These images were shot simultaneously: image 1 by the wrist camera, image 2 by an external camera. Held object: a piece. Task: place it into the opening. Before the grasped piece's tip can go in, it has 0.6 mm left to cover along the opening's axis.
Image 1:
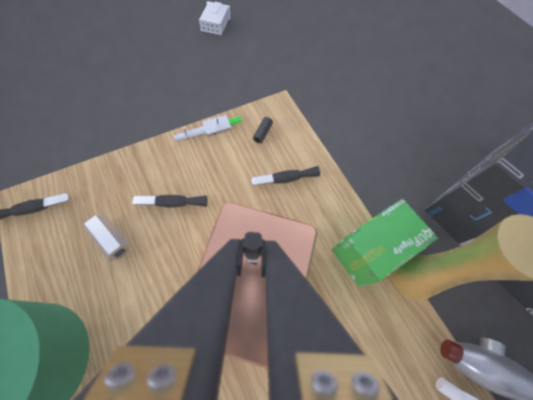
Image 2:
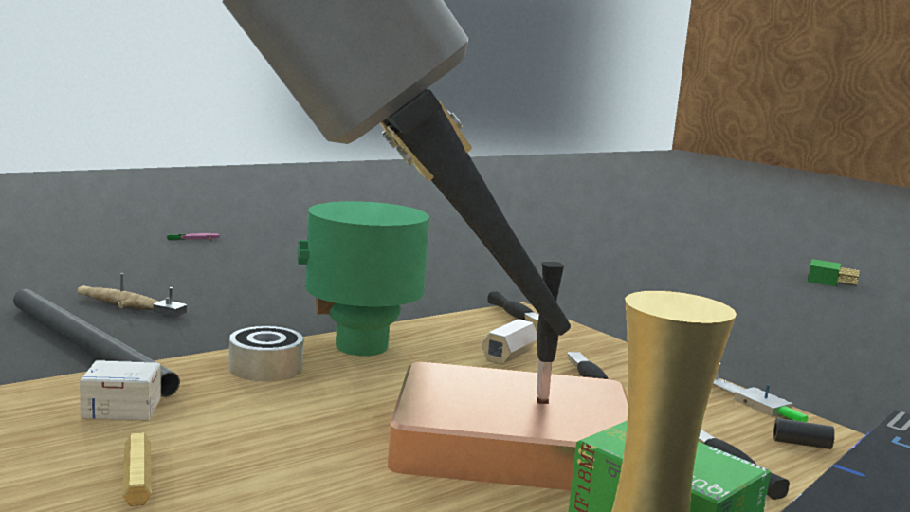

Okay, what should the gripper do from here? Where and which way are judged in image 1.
Turn the piece 14 degrees clockwise, as seen from its back end. Then slide it straight in.
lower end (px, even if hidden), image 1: [252, 259]
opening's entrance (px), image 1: [252, 259]
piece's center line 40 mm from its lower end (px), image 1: [252, 243]
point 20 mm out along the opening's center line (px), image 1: [252, 251]
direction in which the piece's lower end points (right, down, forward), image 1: [-0.04, 0.37, 0.93]
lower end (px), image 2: [542, 398]
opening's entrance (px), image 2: [543, 400]
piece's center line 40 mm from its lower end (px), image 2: [551, 285]
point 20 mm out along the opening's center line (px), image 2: [548, 344]
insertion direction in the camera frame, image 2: [-0.08, 0.97, 0.23]
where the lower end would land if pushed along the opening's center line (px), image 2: [542, 400]
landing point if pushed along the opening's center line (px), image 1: [252, 260]
